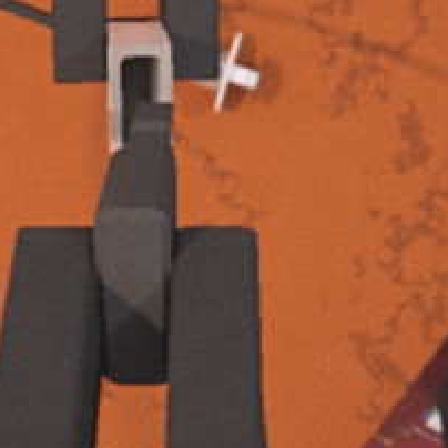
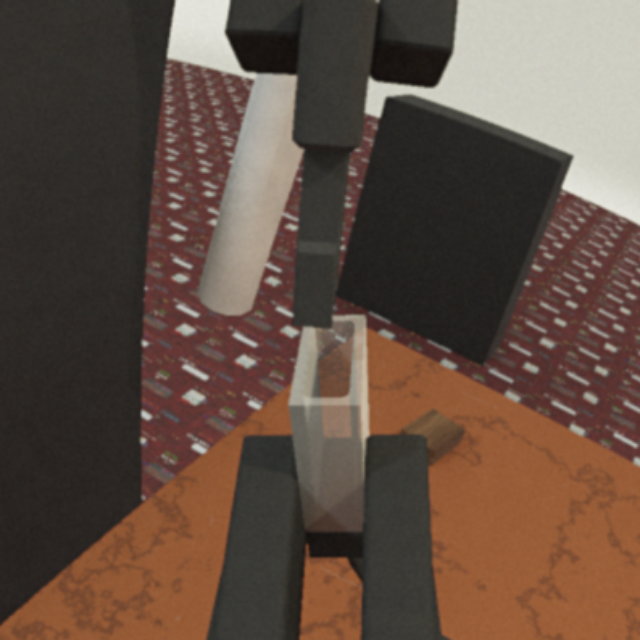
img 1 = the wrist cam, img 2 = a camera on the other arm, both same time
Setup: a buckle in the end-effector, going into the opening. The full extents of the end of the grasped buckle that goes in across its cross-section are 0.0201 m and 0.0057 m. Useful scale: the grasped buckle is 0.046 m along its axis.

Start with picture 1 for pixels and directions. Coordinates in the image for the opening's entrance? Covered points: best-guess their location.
(141, 118)
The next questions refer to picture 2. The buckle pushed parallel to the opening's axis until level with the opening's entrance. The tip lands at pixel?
(319, 340)
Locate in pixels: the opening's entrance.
(330, 355)
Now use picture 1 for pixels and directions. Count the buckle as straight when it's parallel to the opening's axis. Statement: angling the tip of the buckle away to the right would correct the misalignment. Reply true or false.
false
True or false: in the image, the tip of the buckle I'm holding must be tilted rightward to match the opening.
False
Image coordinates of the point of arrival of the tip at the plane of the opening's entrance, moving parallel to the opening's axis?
(153, 143)
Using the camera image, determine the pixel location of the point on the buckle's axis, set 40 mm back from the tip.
(137, 282)
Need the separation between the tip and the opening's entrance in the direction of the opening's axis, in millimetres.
7 mm
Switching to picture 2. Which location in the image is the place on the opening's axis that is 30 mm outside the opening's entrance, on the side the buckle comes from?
(319, 166)
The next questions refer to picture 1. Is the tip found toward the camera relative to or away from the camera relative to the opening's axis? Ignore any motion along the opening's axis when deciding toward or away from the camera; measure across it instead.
Away
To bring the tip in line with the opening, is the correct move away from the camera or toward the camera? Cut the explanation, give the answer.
Toward
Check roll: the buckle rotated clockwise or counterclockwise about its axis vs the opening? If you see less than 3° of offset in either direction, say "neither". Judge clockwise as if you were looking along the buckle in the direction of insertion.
neither
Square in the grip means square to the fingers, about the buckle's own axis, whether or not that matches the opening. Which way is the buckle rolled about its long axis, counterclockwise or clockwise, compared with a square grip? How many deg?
0°
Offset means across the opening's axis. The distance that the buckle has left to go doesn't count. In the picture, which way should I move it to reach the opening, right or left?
left
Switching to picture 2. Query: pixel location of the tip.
(316, 301)
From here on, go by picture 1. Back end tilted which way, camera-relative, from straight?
Away from the camera.
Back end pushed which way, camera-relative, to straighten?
Toward the camera.
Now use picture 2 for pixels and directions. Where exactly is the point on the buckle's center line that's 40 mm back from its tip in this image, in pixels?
(341, 34)
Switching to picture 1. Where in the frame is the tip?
(156, 155)
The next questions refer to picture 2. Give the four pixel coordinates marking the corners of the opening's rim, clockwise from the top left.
(314, 321), (355, 320), (349, 397), (301, 398)
